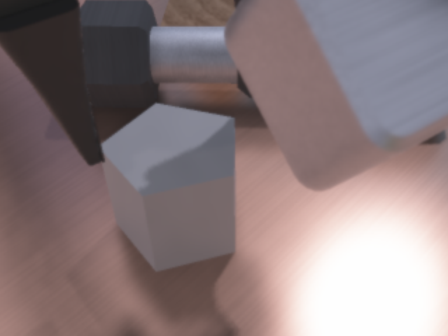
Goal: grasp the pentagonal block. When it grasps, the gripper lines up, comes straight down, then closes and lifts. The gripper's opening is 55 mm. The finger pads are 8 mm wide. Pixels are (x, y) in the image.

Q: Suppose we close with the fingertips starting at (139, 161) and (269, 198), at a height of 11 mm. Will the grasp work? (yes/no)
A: yes
